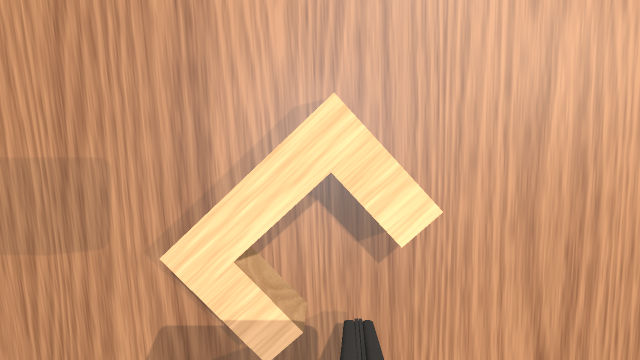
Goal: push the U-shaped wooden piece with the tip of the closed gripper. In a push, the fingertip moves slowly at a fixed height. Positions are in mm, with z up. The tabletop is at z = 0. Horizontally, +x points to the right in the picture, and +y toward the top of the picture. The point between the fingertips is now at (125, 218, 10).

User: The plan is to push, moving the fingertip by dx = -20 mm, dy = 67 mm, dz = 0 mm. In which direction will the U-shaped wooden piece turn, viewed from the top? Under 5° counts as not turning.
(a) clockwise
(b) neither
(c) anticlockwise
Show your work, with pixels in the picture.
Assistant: The push goes from (357, 337) to (301, 154).
In the picture, it goes mostly up.
The center of mass is at (291, 216).
The push's line passes right of the center of mass.
Pushing up, right of the center of mass, turns it counterclockwise.
Answer: c
